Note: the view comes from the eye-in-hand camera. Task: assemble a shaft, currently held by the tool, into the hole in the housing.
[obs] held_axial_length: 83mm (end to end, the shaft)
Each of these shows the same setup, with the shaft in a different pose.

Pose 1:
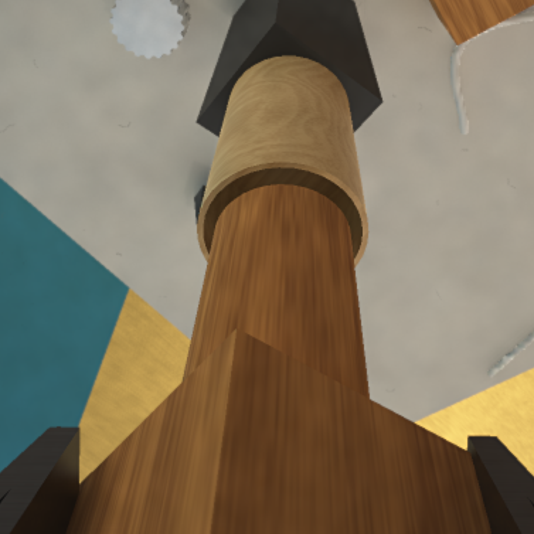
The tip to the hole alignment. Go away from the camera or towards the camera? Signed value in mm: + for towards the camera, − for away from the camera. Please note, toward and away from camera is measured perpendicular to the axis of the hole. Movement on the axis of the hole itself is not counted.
0.0
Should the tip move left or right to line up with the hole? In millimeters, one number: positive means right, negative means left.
0.0
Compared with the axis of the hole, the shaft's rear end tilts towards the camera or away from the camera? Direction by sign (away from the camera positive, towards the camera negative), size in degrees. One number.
0
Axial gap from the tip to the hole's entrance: 0.6 mm

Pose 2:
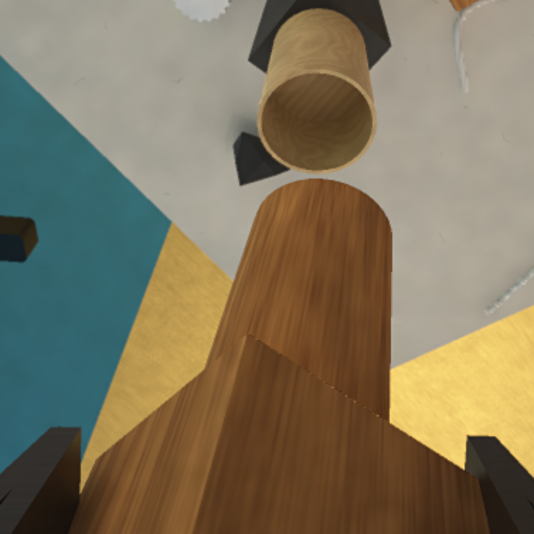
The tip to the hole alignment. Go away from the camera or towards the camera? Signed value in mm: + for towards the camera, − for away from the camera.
-7.0
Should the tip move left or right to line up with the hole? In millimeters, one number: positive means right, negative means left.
-2.2
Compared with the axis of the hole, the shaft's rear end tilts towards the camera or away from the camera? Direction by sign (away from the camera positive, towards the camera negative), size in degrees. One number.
2
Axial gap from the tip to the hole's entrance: 59.8 mm
